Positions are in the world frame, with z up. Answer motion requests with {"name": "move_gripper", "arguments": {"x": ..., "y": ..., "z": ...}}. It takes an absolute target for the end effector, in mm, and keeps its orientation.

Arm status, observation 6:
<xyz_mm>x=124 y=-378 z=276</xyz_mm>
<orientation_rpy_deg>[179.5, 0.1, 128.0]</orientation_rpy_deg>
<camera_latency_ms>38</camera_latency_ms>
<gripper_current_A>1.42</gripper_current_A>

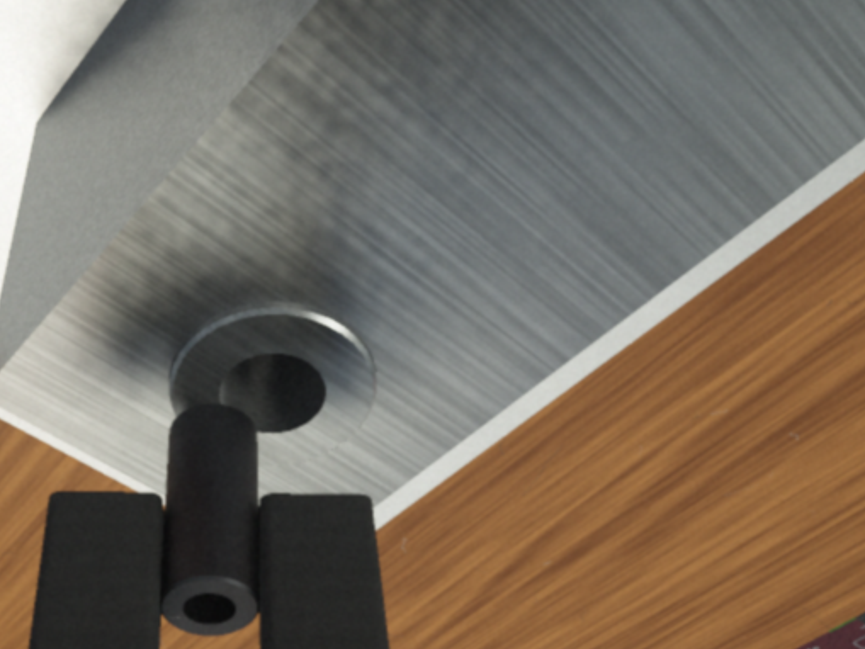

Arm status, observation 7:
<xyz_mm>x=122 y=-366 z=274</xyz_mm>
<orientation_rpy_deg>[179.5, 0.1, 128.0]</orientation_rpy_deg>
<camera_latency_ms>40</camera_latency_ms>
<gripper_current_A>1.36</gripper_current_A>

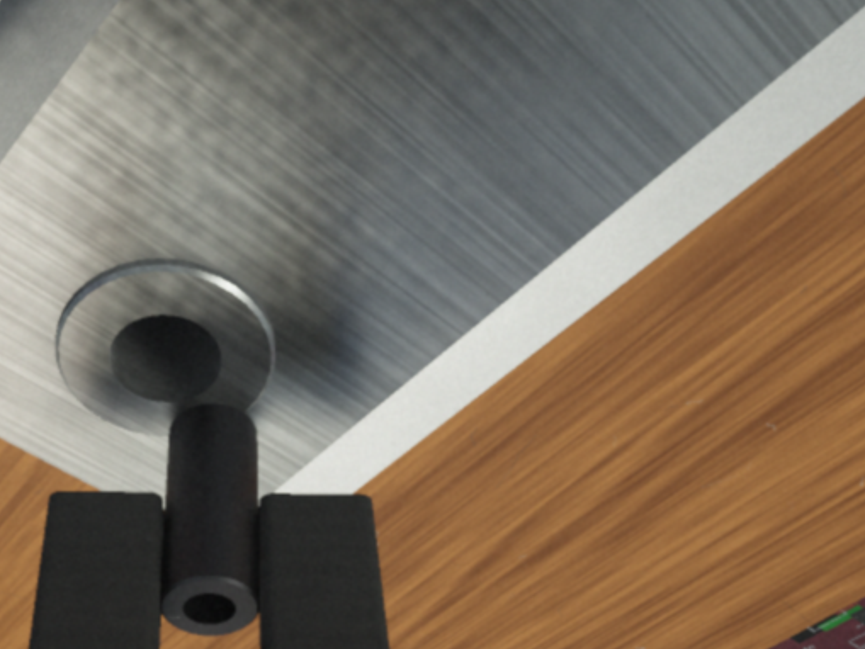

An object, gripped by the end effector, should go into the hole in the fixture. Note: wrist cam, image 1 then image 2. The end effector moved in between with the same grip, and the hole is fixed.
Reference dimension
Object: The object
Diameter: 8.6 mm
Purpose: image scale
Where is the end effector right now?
x=122 y=-366 z=274
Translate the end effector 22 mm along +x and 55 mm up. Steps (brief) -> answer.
Now at x=122 y=-366 z=274
Move by x=22 y=0 z=55
x: 122 + 22 = 144
y: -366 + 0 = -366
z: 274 + 55 = 329
Answer: {"name": "move_gripper", "arguments": {"x": 144, "y": -366, "z": 329}}
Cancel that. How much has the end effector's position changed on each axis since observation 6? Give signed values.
x=-2 y=12 z=-2
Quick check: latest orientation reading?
[179.5, 0.1, 128.0]
